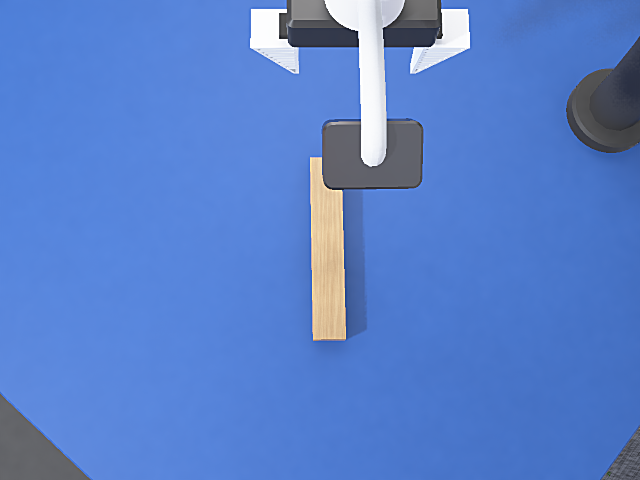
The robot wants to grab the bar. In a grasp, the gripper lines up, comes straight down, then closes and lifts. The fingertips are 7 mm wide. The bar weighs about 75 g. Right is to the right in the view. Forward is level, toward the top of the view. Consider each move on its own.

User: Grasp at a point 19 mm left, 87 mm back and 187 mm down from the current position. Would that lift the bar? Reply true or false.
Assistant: true

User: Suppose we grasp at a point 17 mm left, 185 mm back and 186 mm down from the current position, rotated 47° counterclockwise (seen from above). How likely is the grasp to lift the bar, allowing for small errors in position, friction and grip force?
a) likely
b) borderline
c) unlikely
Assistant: b

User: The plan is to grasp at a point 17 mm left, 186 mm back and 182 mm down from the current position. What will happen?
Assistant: It's held firmly, and lifts cleanly.

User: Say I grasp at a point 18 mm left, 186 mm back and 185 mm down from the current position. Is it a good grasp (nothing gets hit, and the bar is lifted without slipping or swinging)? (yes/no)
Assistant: yes

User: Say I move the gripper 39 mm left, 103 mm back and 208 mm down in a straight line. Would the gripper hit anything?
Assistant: Yes.

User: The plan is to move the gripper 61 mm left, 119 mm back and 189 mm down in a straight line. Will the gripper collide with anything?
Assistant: Yes.

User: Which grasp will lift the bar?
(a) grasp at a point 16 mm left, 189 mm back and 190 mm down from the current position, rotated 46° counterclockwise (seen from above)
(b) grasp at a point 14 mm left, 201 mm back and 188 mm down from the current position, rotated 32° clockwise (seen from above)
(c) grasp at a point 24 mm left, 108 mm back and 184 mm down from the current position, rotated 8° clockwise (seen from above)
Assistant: (c)

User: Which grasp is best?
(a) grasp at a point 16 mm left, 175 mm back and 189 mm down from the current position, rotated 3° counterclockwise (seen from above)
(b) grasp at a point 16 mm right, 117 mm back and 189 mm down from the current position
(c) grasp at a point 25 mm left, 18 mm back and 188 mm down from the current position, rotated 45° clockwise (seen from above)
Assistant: (a)

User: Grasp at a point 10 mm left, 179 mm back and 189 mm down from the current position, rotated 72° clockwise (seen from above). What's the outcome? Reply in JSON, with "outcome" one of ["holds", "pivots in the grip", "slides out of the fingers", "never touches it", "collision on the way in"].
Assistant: {"outcome": "collision on the way in"}
